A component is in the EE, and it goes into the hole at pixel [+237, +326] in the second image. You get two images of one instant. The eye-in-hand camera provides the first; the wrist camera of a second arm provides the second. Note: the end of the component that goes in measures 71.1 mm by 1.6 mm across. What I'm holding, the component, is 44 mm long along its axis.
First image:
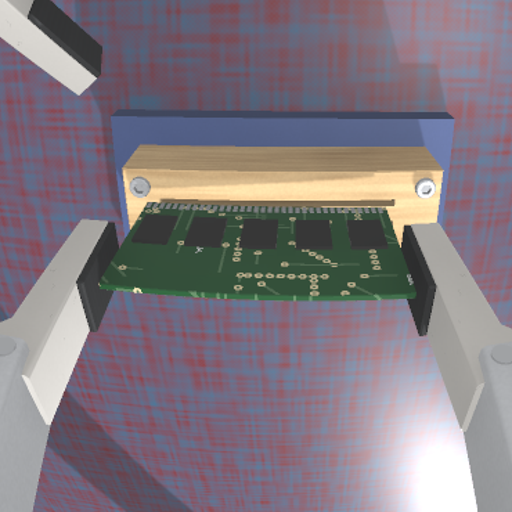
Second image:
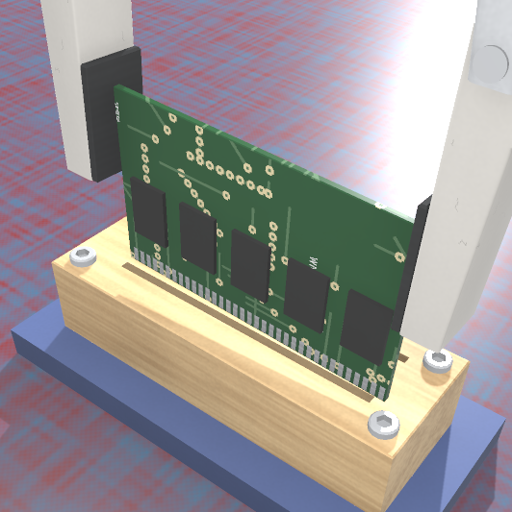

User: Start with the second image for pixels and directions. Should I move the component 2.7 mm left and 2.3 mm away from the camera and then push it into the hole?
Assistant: Yes. It's already straight, so go ahead.
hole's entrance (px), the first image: (277, 204)
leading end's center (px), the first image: (265, 208)
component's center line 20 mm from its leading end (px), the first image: (260, 243)
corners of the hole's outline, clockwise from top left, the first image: (162, 198), (392, 199), (391, 205), (163, 204)
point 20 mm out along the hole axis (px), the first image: (276, 237)
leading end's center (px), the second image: (249, 322)
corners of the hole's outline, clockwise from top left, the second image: (123, 267), (130, 263), (371, 394), (365, 400)
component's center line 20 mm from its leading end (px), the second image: (252, 251)
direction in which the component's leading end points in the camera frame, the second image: [-0.07, 0.70, 0.71]
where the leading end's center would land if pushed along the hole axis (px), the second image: (249, 333)
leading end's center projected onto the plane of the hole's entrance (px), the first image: (265, 203)
